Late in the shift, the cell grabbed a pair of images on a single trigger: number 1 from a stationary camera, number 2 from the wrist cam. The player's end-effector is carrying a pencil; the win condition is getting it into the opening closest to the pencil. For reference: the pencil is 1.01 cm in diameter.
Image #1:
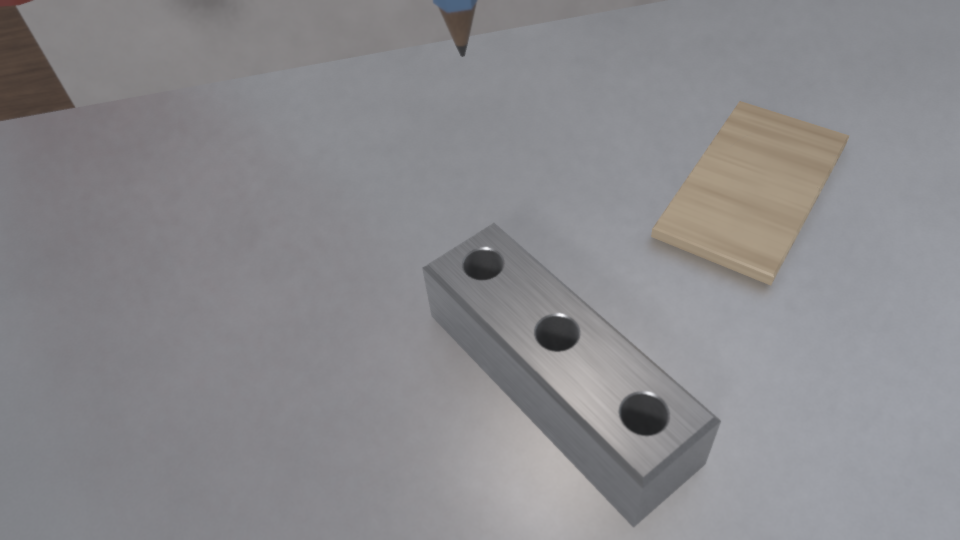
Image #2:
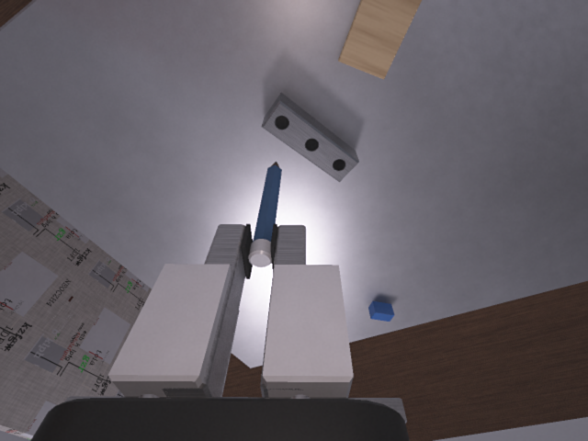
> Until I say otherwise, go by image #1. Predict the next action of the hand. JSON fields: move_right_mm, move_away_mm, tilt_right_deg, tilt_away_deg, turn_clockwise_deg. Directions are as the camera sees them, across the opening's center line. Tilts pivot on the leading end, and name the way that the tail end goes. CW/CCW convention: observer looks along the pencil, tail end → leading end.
{"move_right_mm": 0.1, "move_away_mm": 0.2, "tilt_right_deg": 0, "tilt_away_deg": 0, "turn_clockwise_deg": 0}

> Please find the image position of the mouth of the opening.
(483, 263)

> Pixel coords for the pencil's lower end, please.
(462, 55)

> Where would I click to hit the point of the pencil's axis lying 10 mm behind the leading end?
(458, 15)

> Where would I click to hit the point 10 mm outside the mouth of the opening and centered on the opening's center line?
(481, 241)

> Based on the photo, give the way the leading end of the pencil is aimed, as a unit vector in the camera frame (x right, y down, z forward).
[0.07, 0.64, 0.77]

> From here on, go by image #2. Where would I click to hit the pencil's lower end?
(276, 162)

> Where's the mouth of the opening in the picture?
(281, 122)

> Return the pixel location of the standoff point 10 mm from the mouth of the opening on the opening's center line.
(281, 127)

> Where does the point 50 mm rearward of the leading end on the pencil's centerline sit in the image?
(269, 205)

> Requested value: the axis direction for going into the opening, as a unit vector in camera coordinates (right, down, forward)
[-0.01, -0.61, 0.79]

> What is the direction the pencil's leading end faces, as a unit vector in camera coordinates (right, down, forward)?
[0.00, -0.61, 0.79]

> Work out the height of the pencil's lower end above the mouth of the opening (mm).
73 mm

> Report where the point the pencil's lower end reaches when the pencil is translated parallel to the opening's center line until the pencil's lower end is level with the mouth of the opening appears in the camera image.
(281, 123)

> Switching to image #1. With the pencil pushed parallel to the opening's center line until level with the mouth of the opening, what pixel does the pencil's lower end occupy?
(482, 264)

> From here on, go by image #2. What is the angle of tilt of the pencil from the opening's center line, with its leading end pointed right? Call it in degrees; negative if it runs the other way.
0.4
